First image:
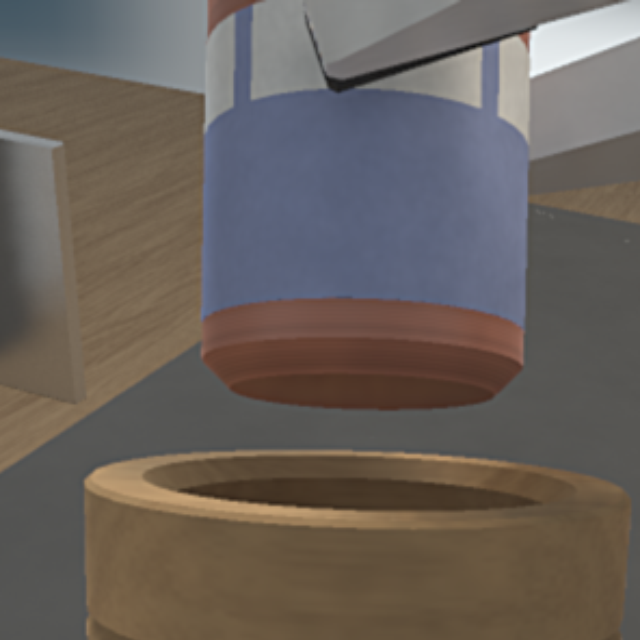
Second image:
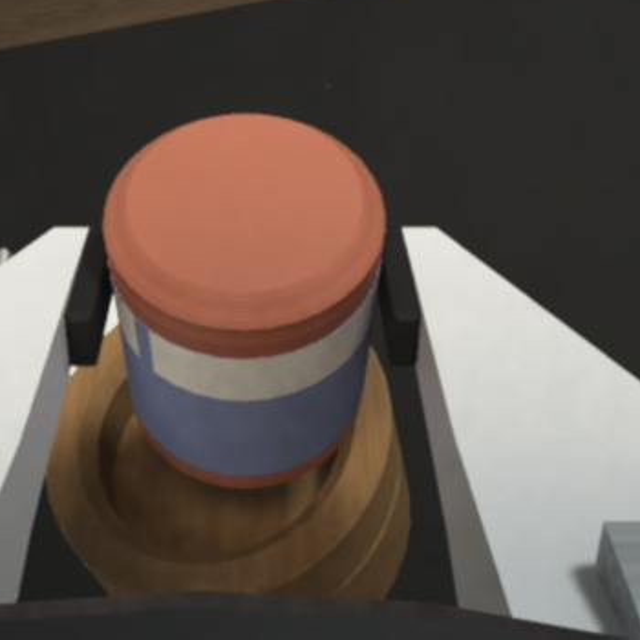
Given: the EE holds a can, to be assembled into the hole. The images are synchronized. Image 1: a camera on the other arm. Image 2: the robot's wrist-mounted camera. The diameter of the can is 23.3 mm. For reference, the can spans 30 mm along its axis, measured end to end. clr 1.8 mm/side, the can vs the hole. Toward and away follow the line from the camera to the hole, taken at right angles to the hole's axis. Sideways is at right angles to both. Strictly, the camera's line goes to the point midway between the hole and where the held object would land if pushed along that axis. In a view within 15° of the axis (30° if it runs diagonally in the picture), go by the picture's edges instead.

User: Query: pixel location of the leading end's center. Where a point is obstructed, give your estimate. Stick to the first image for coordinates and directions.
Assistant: (362, 393)
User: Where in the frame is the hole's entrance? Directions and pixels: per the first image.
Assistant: (361, 478)
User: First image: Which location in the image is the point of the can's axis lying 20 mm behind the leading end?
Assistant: (368, 118)
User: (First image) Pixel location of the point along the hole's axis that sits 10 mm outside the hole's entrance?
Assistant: (365, 333)
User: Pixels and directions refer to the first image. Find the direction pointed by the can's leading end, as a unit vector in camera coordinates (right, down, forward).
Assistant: [-0.02, 1.00, 0.02]
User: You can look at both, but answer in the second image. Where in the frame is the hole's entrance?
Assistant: (214, 422)
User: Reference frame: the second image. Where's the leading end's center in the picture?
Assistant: (247, 389)
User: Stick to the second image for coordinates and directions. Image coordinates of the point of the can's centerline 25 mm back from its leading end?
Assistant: (245, 234)
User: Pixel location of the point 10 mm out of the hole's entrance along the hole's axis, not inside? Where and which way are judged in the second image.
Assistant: (192, 374)
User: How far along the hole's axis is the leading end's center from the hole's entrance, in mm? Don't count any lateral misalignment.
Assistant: 5.6 mm
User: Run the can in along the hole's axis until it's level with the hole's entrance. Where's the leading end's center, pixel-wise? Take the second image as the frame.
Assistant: (258, 416)
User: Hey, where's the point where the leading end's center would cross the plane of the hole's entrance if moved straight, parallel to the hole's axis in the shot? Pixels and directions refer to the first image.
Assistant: (360, 470)
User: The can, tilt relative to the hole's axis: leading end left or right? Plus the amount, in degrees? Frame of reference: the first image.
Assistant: Right, 1°
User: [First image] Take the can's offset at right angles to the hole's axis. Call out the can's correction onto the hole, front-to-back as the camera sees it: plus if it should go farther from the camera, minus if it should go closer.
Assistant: -4.7 mm
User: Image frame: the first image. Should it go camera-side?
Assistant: Yes.
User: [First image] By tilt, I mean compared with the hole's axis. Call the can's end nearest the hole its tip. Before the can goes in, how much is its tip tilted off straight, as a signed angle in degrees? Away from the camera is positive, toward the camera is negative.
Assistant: -11°
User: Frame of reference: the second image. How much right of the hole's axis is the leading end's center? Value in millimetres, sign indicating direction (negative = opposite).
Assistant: 4.5
